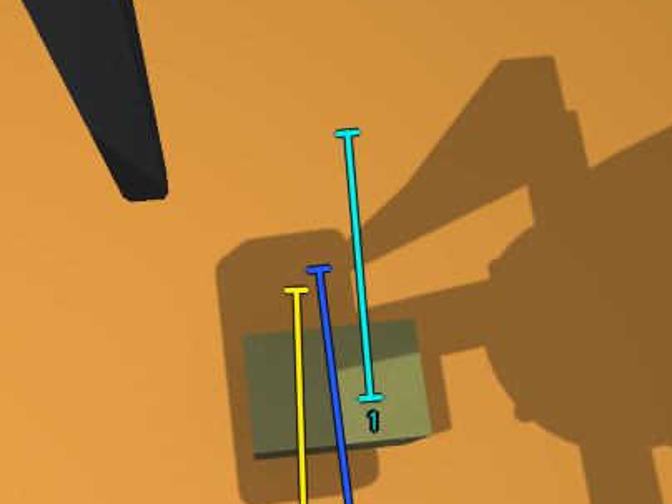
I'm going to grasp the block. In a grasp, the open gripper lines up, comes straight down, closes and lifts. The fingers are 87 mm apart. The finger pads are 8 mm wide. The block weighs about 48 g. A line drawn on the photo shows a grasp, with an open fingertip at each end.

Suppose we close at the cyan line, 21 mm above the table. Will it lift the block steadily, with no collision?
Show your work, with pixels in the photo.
Open fingertips: [347, 133] and [370, 398]
Way in: a finger hits the block at [388, 391].
Answer: No
